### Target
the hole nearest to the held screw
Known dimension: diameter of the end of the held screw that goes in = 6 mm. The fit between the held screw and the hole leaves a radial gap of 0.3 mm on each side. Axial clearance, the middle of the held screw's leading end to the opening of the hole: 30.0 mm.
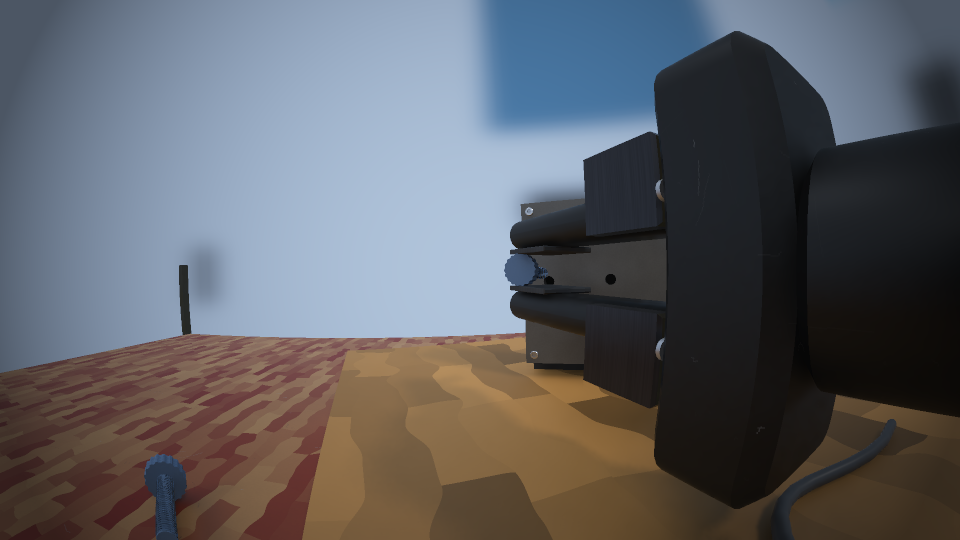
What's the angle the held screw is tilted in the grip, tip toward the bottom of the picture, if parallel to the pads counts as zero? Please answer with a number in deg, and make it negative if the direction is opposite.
3

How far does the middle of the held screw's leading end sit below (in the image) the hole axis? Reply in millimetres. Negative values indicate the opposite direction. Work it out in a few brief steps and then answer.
Tip at (542, 273), hole at (549, 281)
Gap along the axis ≈ 30.0 mm
Pushed straight in, it lands at (553, 273)
Its miss has a component of 8.5 px toward the top of the picture
Scale that way ≈ 1.65 px/mm
Offset = 8.5 / 1.65 = 5.2 mm
So: -5.2

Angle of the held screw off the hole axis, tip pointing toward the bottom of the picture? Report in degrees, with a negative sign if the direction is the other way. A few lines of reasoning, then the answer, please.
Tip at (542, 273)
30 mm back along its center line: (524, 270)
If it were straight, that would be at (528, 274)
The difference has a component of 3.7 px toward the top of the picture
At about 2.24 px/mm, that's 3.7 / 2.24 = 1.7 mm
Its back end leans asin(1.7 / 30) = 3° that way, so its tip points toward the bottom of the picture
So: 3
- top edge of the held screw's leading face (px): (542, 267)
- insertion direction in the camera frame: [0.37, 0.00, 0.93]
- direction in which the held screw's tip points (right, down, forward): [0.43, 0.06, 0.90]
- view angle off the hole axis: 11 degrees
